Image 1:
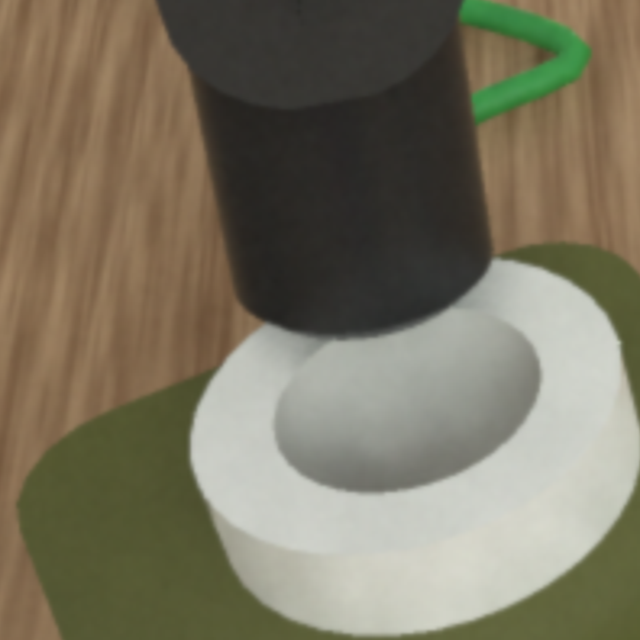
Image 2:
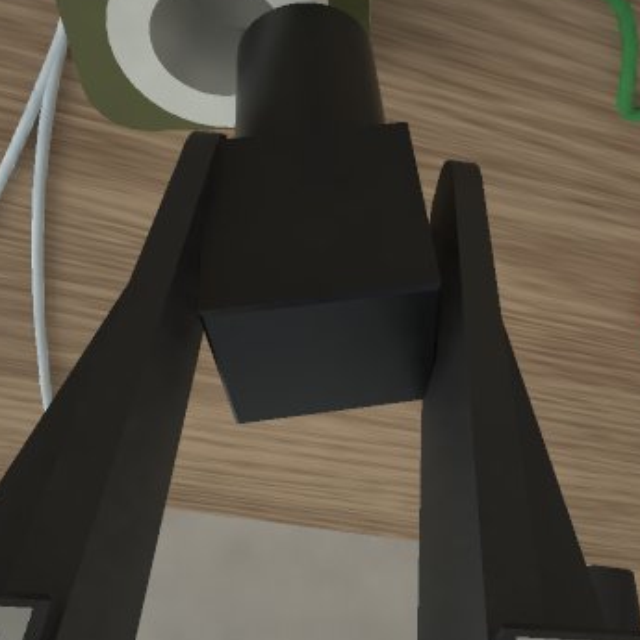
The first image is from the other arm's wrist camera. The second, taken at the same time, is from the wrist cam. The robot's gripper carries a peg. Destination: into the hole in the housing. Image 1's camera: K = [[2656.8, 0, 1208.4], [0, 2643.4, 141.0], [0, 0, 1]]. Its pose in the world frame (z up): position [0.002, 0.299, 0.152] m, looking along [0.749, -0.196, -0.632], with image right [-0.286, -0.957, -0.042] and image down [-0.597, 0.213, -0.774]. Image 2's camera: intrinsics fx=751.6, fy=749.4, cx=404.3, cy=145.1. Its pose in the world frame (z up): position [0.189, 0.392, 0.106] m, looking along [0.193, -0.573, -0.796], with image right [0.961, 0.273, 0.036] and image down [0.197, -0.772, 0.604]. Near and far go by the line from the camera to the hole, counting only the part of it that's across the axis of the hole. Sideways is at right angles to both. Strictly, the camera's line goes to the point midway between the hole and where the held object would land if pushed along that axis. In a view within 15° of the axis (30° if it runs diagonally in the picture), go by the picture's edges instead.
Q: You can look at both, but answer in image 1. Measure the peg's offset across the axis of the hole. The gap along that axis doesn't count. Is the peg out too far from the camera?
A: Yes

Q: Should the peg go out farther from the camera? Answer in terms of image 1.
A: No

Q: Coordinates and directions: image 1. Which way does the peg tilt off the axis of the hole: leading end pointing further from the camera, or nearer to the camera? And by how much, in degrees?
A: 7° nearer

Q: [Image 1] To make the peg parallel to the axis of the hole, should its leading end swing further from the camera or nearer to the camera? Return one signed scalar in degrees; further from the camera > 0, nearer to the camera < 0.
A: 7

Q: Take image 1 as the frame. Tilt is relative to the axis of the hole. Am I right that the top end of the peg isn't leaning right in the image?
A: No

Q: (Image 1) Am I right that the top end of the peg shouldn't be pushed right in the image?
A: Yes
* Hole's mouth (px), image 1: (408, 397)
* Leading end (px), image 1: (367, 282)
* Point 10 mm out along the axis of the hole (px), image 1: (380, 312)
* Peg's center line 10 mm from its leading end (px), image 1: (351, 187)
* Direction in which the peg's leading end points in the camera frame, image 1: [-0.01, 0.87, 0.50]
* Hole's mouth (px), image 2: (218, 39)
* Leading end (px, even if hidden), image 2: (305, 52)
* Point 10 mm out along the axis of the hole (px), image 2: (208, 70)
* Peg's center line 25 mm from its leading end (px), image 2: (313, 157)
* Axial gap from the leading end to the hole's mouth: 1.7 mm
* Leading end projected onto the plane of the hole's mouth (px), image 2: (306, 47)
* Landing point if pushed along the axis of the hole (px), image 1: (372, 295)
